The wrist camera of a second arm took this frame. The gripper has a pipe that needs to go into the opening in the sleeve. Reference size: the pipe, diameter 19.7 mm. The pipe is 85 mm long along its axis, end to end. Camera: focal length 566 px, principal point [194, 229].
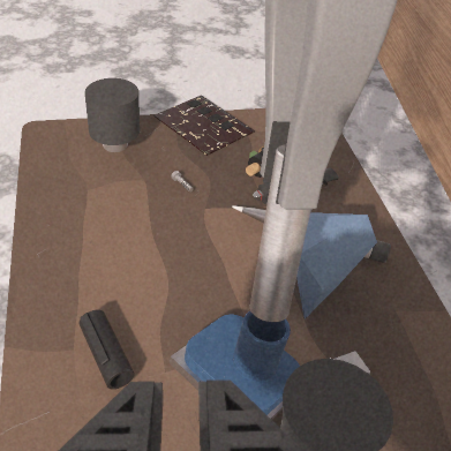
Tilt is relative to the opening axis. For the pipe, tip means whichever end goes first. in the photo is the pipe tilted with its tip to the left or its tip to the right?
right
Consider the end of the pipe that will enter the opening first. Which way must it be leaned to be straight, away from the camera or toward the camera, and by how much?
Away from the camera, 9°
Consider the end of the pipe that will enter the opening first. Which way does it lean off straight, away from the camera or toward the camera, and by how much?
Toward the camera, 9°
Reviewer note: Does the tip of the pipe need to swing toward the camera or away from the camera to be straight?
The tip needs to swing 9° away from the camera.
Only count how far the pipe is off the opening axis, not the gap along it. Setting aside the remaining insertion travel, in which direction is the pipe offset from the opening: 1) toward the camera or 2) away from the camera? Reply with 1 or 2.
2
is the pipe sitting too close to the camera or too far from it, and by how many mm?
too far from the camera, 1 mm
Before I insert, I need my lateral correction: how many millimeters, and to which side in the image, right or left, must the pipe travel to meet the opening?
1 mm, right
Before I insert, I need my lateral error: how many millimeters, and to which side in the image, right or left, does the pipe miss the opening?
1 mm, left
